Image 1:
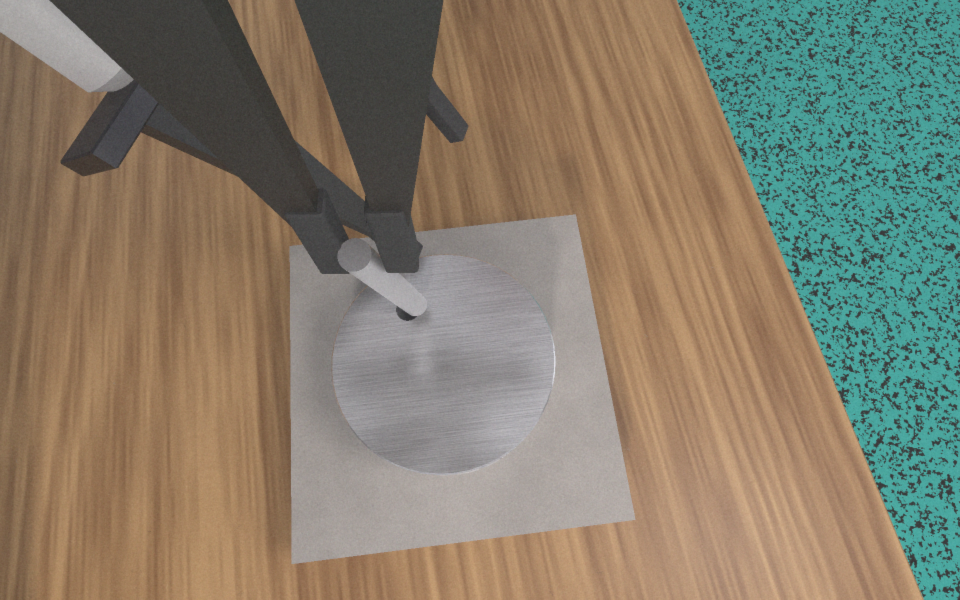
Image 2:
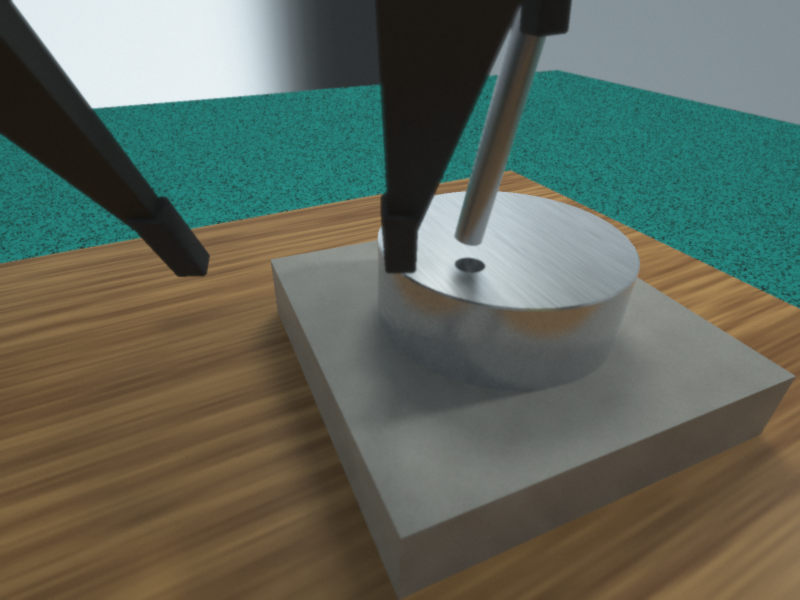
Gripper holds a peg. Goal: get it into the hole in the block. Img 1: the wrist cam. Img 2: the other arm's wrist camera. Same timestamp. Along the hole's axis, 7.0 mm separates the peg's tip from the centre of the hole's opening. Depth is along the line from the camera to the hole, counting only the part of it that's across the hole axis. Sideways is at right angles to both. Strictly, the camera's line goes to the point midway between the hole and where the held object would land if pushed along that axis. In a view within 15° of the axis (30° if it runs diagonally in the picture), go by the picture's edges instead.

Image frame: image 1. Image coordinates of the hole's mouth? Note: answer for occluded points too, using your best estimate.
(407, 309)
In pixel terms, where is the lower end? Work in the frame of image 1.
(415, 304)
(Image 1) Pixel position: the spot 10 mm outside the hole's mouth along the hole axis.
(404, 301)
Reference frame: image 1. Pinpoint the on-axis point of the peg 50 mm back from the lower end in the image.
(378, 274)
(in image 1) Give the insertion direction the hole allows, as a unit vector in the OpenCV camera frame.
[0.01, 0.32, 0.95]
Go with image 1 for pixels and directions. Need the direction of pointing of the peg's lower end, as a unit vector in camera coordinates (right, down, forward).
[0.10, 0.18, 0.98]
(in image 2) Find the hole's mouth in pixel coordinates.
(469, 264)
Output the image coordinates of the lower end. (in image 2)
(468, 238)
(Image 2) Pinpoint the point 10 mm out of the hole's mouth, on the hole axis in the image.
(473, 235)
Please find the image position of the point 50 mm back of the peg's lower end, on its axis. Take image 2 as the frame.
(519, 62)
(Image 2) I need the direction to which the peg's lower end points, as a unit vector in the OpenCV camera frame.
[-0.18, 0.79, 0.58]
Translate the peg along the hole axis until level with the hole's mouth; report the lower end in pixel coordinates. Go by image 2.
(465, 258)
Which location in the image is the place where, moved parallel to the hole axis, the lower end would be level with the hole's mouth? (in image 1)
(418, 310)
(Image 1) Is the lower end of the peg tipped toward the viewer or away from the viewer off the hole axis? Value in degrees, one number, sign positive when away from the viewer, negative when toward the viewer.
5
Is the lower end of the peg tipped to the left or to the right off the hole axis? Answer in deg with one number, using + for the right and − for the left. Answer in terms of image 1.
8
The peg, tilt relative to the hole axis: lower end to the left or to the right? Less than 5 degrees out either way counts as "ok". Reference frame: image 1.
Right
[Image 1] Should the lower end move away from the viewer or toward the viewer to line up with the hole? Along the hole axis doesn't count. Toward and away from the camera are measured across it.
Away
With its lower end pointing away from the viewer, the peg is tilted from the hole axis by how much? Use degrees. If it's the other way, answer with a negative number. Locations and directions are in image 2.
1
